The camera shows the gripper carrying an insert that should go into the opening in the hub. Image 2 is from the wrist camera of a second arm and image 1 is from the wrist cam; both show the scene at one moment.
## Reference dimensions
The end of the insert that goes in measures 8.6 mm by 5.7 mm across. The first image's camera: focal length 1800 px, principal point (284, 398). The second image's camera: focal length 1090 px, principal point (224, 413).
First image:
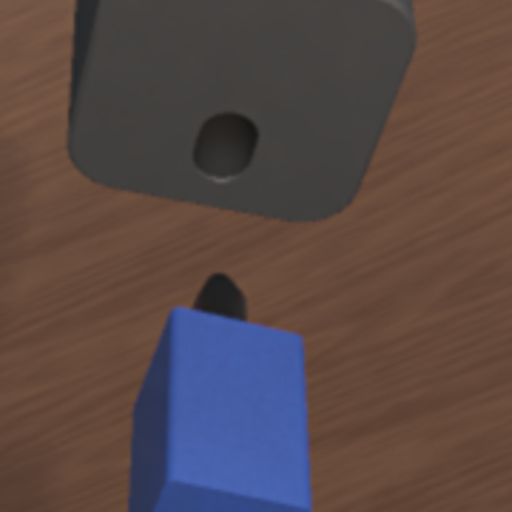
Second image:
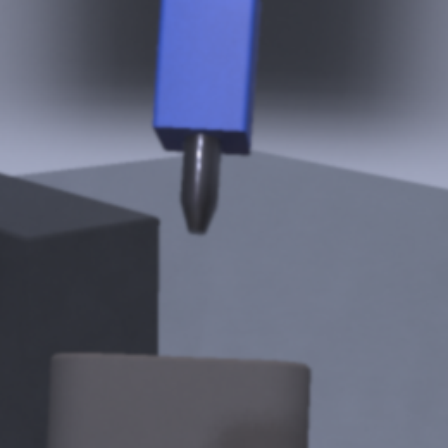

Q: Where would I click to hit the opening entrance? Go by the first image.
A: (225, 147)
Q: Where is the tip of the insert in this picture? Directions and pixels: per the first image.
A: (216, 287)
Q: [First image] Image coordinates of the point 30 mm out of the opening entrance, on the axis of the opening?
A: (231, 325)
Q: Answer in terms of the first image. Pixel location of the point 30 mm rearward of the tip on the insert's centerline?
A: (216, 486)
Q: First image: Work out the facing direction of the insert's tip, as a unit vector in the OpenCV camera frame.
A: [-0.03, -0.69, 0.72]
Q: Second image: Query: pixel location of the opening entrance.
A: (185, 369)
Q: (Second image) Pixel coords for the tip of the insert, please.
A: (197, 232)
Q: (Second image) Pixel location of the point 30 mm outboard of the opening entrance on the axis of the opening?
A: (193, 174)
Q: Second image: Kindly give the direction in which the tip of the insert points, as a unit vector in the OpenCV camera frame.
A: [-0.07, 1.00, 0.00]
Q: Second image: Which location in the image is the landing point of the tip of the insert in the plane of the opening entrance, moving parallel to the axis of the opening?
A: (191, 371)
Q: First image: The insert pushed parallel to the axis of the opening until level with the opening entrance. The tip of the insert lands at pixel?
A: (213, 162)
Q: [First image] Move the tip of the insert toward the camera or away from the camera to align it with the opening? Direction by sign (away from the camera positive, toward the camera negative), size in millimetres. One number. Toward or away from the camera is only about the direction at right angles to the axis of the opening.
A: -2.2
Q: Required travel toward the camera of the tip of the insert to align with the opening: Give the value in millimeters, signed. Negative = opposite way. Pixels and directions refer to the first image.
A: 2.2
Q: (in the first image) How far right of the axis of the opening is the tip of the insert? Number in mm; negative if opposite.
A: -1.5
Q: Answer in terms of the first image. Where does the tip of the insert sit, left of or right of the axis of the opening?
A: Left
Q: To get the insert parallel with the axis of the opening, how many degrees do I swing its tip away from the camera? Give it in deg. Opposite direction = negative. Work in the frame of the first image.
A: -3
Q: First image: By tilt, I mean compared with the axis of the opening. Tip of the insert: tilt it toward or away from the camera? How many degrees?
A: Toward, 3°
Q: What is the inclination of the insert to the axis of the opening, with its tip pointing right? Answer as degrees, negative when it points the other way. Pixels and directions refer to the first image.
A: 1
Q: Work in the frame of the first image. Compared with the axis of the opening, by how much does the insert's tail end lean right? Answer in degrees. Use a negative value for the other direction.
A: -1
